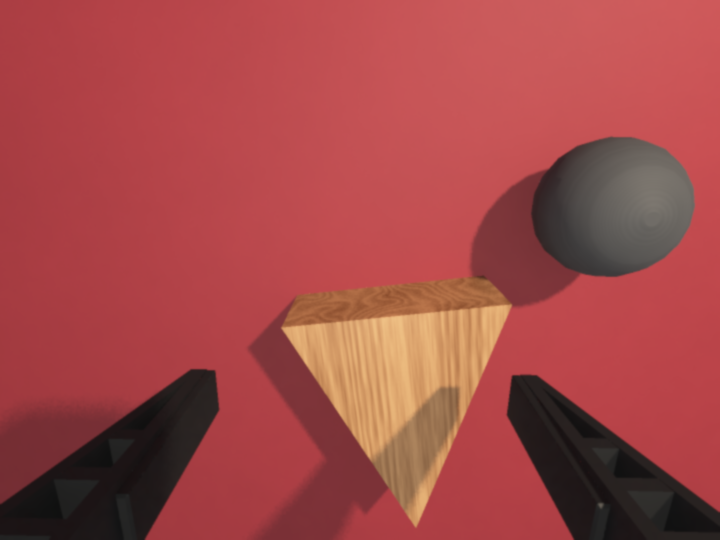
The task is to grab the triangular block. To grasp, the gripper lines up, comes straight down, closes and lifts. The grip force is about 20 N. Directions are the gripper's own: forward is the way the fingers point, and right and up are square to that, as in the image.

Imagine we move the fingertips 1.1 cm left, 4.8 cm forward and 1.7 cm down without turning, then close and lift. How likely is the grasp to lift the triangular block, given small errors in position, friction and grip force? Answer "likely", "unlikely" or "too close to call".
unlikely

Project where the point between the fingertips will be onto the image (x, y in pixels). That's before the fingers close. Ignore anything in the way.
(335, 363)

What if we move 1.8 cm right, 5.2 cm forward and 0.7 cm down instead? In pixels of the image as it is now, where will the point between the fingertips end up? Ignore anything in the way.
(406, 335)

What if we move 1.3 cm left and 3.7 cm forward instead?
(328, 334)

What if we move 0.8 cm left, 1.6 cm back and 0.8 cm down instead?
(329, 456)

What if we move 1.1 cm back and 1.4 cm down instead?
(361, 462)
